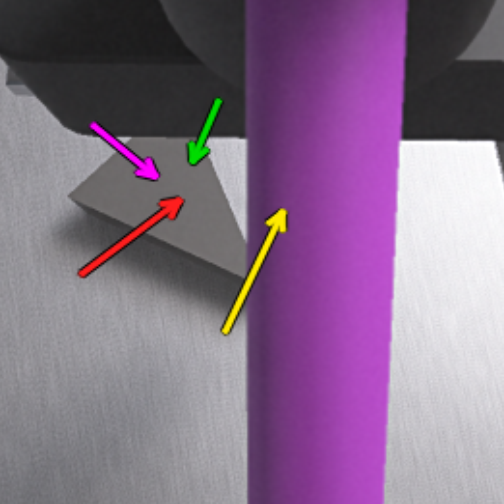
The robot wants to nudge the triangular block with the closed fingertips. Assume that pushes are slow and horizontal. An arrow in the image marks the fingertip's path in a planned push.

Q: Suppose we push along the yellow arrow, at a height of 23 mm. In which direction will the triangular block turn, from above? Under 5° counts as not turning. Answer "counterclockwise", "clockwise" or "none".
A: counterclockwise
